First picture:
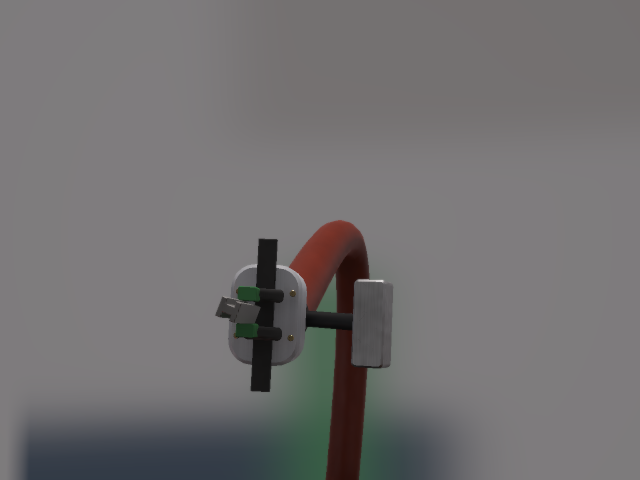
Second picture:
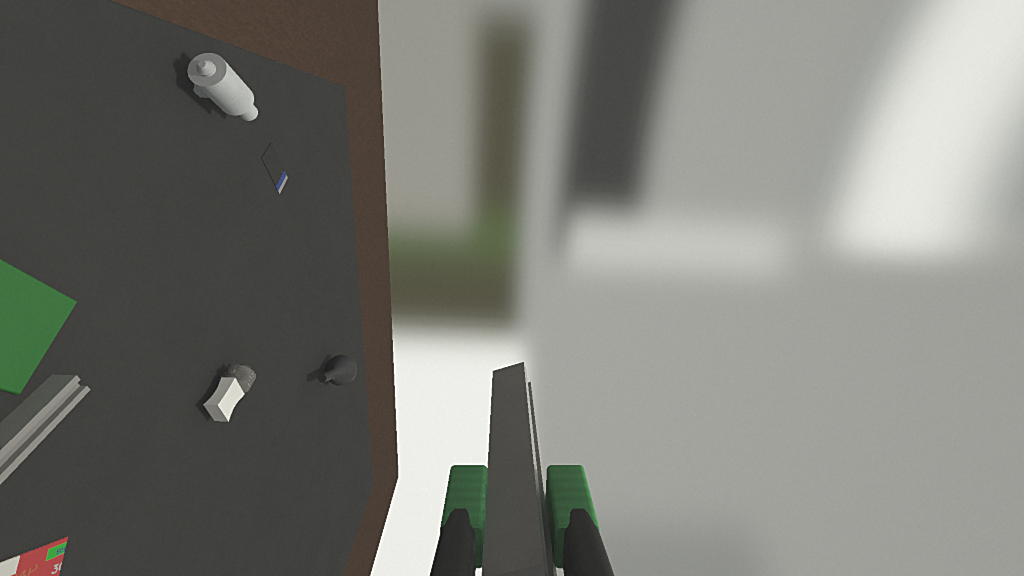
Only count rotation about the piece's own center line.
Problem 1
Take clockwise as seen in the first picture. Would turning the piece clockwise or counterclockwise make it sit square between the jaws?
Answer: counterclockwise
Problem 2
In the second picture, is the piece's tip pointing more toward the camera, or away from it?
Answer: away
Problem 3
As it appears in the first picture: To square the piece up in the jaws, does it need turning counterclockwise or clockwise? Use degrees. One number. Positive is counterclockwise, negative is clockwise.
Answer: 18
